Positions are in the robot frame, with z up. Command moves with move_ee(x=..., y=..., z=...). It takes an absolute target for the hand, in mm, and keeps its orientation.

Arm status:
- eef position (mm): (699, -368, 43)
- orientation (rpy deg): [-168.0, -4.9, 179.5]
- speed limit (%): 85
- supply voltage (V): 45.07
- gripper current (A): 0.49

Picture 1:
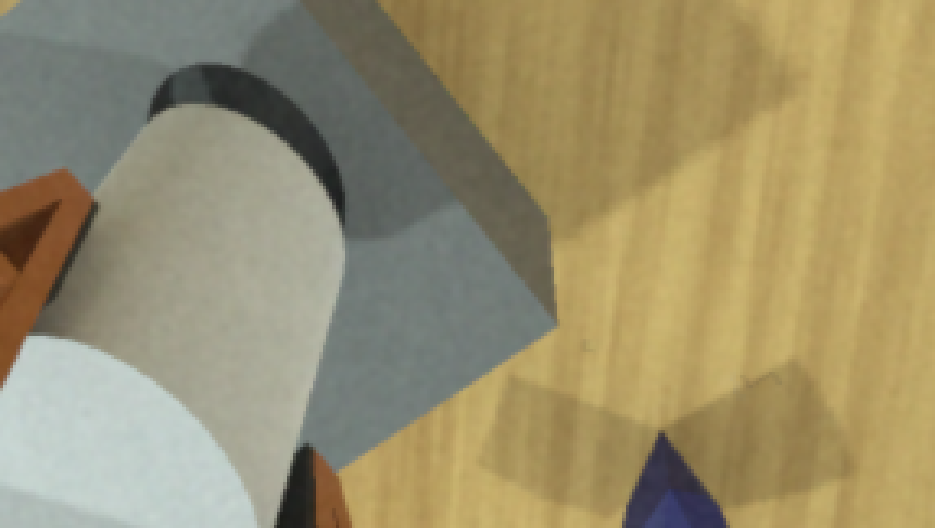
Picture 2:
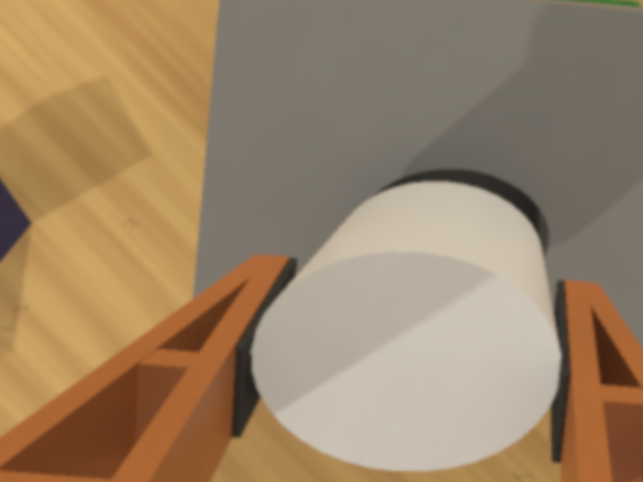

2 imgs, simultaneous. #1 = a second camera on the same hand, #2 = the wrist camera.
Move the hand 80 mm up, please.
move_ee(x=699, y=-368, z=123)
